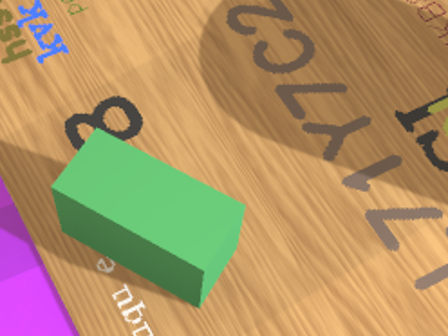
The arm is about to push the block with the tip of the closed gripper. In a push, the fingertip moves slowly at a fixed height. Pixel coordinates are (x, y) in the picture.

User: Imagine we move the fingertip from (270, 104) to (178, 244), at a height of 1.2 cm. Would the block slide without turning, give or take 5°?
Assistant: No.
